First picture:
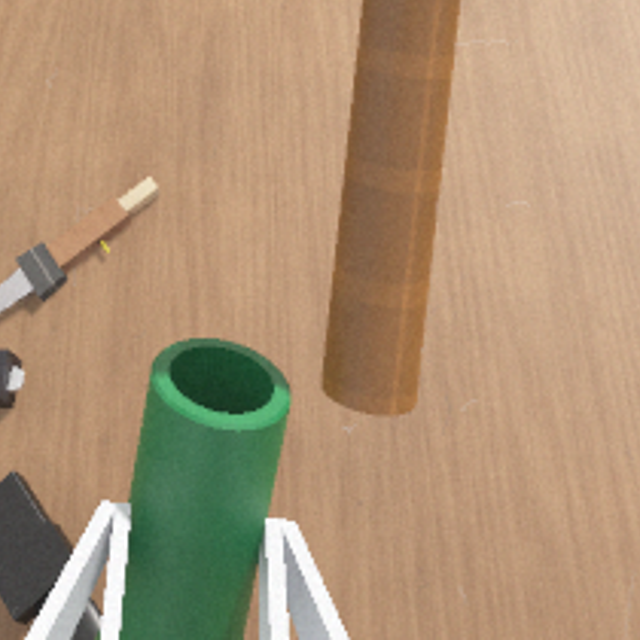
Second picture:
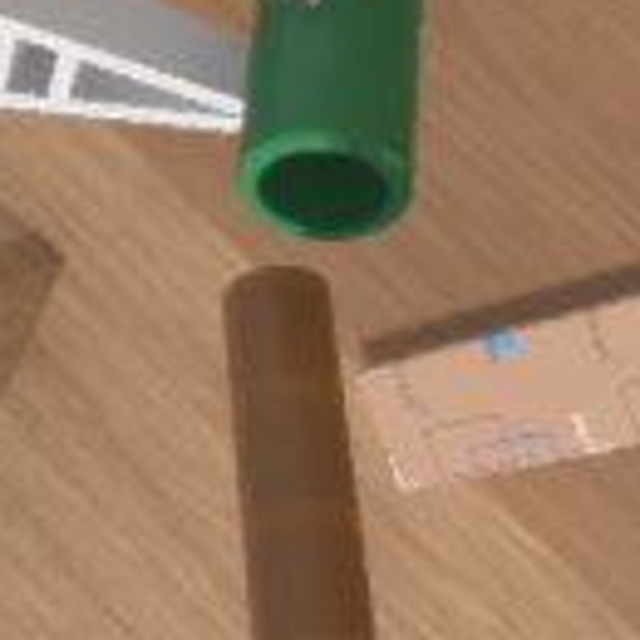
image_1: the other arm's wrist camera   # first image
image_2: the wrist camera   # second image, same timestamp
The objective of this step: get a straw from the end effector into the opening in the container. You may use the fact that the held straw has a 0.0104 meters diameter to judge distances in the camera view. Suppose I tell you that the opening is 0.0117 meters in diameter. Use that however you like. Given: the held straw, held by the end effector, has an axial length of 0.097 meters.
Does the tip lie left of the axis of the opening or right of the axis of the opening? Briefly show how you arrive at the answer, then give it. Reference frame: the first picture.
Tip at [368, 392], opening at [221, 378]
Gap along the axis ≈ 1.1 mm
Pushed straight in, it lands at [366, 400]
Its miss has a component of 147.0 px right
Scale that way ≈ 9.32 px/mm
Offset = 147.0 / 9.32 = 15.8 mm
So: right
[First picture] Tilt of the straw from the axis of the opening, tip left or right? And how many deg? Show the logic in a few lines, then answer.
Tip at [368, 392]
30 mm back along its center line: [397, 121]
If it were straight, that would be at [423, 138]
The difference has a component of 25.3 px left
At about 9.66 px/mm, that's 25.3 / 9.66 = 2.6 mm
Its tail end leans asin(2.6 / 30) = 5° that way, so its tip points right
So: right, 5°
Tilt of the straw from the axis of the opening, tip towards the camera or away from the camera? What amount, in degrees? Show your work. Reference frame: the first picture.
If it were straight, the straw would be seen about 58° from end-on
It's seen about 66° from end-on
Its tail end leans 66 - 58 = 8° away from the camera, so its tip points towards the camera
So: towards, 8°
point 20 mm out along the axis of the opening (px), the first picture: [252, 211]
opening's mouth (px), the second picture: [323, 191]
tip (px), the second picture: [275, 297]
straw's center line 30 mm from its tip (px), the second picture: [308, 593]
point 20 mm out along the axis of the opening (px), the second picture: [305, 390]
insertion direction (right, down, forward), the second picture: [0.07, -0.82, 0.57]
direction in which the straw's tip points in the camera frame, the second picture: [-0.11, -0.81, 0.57]
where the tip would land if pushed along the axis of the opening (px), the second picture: [276, 287]
